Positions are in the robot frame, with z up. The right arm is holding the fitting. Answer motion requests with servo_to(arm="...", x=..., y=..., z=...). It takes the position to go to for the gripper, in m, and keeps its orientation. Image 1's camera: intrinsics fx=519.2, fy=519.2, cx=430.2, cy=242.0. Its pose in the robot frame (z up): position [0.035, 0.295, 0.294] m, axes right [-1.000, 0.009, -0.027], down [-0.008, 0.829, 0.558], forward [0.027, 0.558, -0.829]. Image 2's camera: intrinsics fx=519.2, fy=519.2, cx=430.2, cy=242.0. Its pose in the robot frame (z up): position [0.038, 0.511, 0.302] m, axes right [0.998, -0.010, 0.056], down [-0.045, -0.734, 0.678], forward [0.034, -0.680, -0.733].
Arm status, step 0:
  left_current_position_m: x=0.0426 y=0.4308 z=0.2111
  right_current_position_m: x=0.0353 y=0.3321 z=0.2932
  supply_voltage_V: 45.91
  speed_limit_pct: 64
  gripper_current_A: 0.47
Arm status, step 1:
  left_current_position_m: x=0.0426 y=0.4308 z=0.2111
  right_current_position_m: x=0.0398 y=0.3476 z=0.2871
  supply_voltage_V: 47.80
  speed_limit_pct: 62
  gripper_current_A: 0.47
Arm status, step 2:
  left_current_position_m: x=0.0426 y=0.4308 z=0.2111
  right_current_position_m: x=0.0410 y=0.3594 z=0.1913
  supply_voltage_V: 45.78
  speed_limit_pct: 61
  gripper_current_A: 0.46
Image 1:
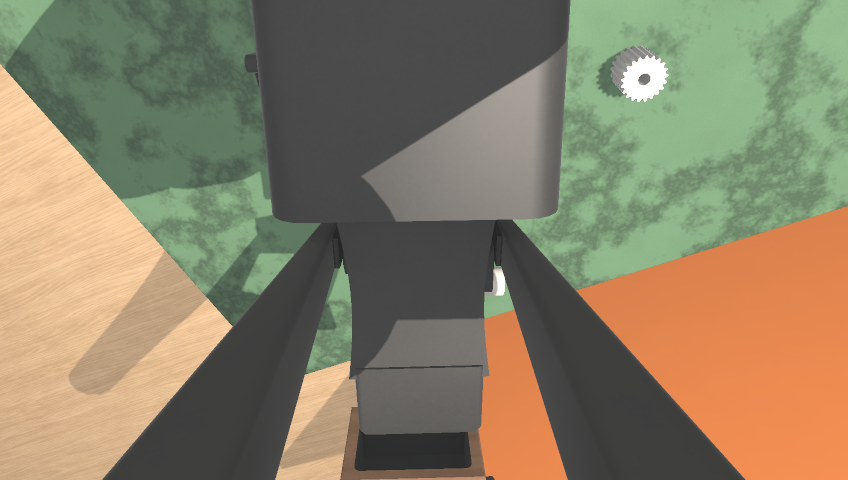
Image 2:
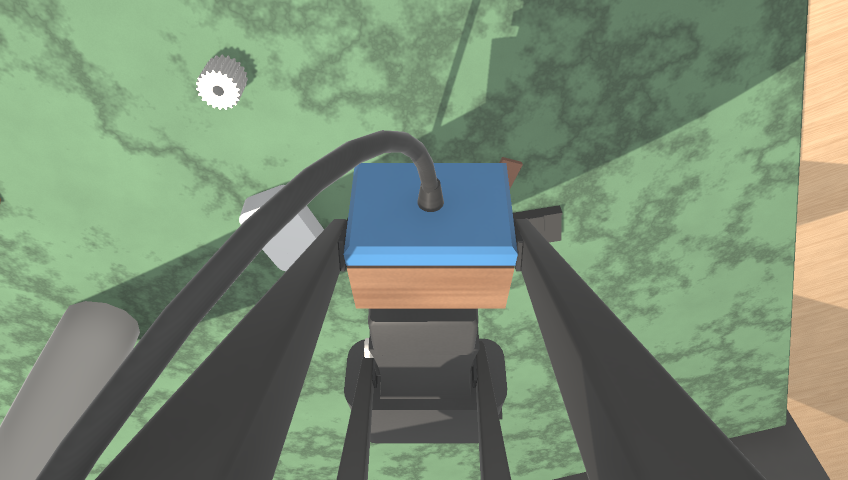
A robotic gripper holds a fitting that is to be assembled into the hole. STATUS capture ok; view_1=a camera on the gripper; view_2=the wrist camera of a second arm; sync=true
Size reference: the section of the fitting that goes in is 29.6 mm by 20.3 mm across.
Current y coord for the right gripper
0.3594
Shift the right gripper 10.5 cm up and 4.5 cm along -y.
servo_to(arm="right", x=0.0410, y=0.3144, z=0.2963)
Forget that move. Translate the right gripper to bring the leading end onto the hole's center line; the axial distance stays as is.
servo_to(arm="right", x=0.0430, y=0.3595, z=0.1908)
